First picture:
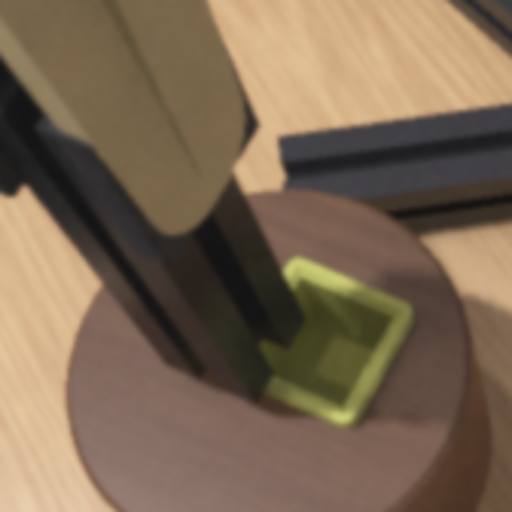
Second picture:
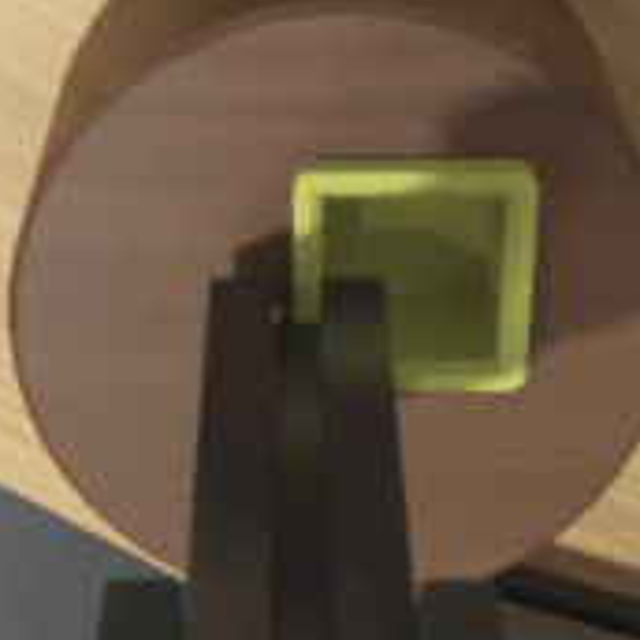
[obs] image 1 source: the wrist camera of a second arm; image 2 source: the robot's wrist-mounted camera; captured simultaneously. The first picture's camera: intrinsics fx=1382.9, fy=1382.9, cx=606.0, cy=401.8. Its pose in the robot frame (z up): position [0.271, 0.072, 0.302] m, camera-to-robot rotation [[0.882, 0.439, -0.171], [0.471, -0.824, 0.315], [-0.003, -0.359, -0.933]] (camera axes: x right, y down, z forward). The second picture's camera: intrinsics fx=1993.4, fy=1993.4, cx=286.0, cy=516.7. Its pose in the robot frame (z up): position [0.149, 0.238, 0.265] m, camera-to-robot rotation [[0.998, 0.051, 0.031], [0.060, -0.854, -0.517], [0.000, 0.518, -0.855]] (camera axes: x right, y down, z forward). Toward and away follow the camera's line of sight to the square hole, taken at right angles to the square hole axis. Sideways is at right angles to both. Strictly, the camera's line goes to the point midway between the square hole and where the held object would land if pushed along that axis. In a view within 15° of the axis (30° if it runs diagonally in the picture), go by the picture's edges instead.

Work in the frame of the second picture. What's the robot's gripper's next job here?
Move the held extrusion 14.2 mm right and 7.1 mm towards the camera. Then slide it straight in.
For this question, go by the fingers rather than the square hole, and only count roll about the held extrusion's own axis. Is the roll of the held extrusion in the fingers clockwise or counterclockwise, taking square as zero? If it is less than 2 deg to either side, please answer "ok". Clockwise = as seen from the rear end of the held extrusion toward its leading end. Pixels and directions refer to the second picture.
ok
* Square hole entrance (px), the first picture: (320, 338)
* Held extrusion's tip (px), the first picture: (237, 342)
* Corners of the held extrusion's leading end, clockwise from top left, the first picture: (218, 281), (307, 319), (256, 405), (166, 365)
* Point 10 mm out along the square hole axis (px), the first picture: (310, 317)
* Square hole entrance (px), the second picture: (413, 284)
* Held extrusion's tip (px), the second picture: (296, 355)
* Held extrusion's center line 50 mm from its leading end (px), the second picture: (298, 589)
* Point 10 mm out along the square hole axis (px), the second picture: (418, 321)
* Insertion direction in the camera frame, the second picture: [0.00, -0.52, 0.86]
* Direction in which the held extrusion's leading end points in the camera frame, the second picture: [0.00, -0.52, 0.86]
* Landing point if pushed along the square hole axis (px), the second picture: (296, 347)
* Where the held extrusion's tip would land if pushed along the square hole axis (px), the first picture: (239, 346)
